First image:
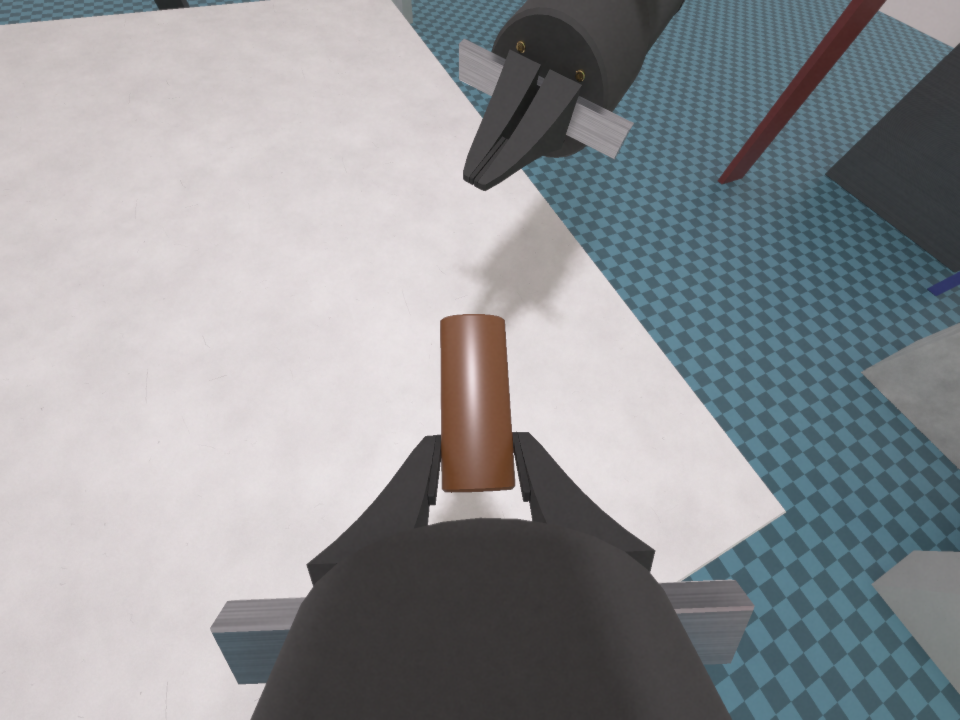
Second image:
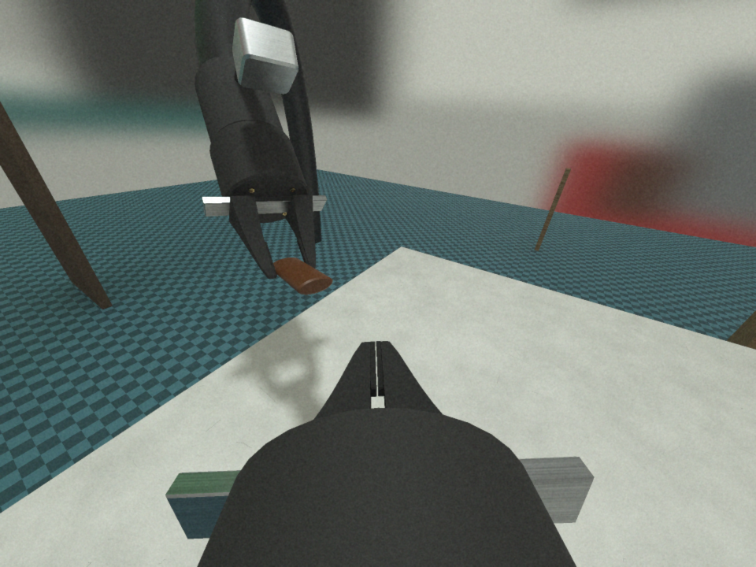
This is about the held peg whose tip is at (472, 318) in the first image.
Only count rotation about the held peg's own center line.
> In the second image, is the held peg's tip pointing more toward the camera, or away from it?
toward
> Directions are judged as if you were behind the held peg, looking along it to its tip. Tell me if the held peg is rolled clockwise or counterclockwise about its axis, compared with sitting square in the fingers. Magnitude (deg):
4.7° clockwise
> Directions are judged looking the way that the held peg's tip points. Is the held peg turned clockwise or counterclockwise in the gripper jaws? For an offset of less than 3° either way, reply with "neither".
clockwise
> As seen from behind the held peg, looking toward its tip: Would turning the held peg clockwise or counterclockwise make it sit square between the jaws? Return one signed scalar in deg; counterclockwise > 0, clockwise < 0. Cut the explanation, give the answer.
4.7
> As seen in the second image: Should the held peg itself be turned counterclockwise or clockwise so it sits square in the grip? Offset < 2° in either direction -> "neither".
clockwise
